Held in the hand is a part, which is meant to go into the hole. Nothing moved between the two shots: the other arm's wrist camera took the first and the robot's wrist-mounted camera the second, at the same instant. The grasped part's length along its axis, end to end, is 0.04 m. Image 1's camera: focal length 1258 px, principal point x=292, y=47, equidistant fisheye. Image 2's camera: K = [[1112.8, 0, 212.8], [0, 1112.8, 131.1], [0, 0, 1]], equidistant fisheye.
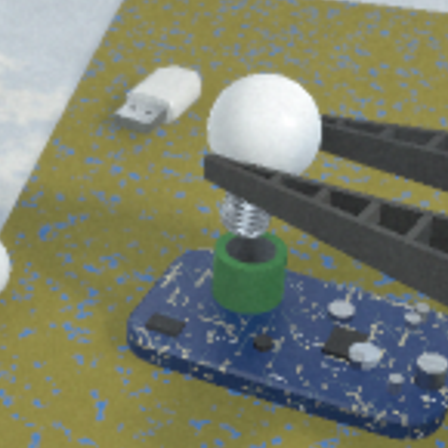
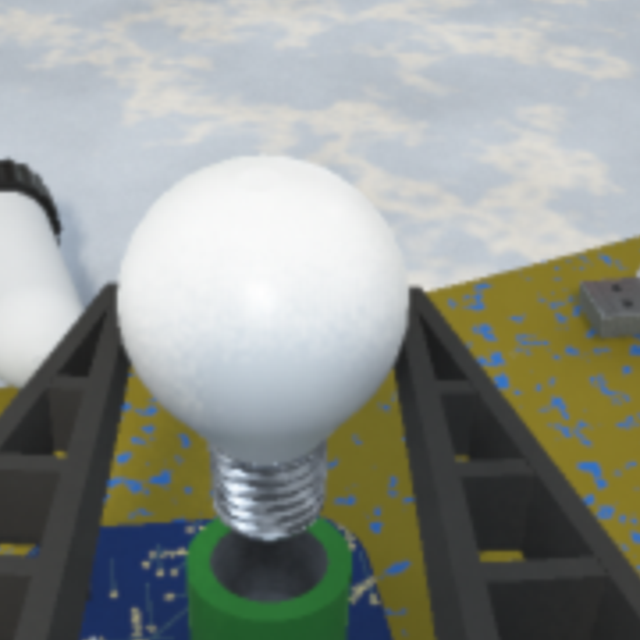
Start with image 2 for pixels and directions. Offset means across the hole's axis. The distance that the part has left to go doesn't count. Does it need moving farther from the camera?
No.
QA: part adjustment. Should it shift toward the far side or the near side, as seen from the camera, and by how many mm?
Near side, 2 mm
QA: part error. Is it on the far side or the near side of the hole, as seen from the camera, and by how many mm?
Far side, 2 mm
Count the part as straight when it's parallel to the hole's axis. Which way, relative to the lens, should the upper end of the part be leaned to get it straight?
Away from the lens
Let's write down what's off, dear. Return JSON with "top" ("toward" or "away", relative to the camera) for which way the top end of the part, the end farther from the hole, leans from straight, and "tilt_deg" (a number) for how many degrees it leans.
{"top": "toward", "tilt_deg": 7}
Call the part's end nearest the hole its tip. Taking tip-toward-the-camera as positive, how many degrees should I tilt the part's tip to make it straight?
7 degrees
